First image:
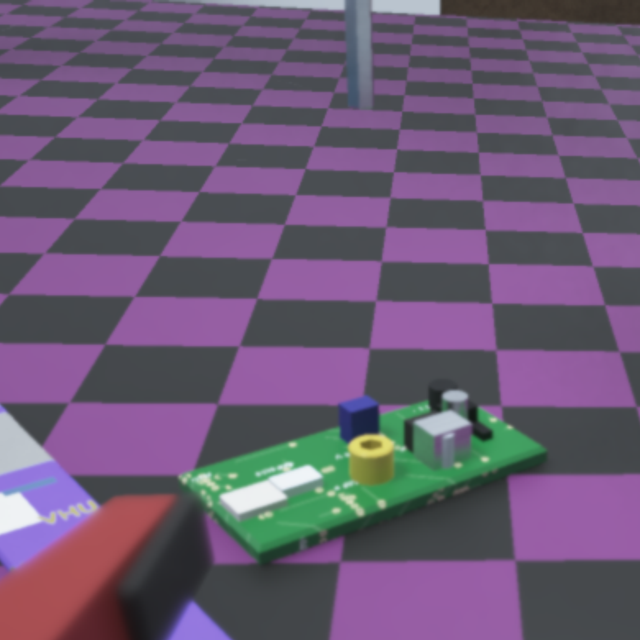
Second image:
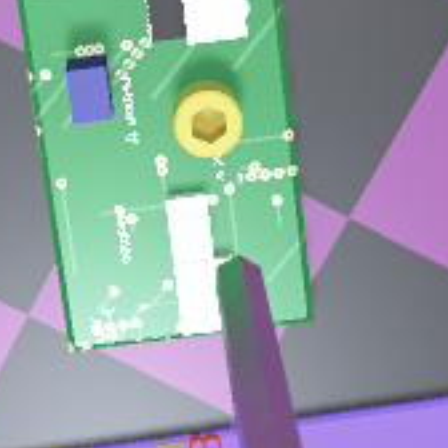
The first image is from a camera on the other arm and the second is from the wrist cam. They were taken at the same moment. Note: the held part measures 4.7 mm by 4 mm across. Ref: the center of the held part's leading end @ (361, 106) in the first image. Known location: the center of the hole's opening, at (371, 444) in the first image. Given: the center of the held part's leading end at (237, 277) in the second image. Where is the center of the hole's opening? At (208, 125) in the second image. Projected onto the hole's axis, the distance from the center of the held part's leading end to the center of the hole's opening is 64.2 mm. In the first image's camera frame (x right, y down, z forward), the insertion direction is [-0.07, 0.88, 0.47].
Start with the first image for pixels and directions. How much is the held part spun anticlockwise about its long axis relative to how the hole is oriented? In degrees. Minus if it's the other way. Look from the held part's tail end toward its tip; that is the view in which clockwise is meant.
-8
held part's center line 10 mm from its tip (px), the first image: (359, 44)
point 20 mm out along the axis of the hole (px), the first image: (368, 349)
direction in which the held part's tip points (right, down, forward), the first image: [-0.07, 0.88, 0.47]
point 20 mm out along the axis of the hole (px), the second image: (216, 163)
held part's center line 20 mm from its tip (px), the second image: (251, 348)
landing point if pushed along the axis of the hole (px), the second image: (208, 124)
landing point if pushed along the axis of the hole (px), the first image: (371, 444)
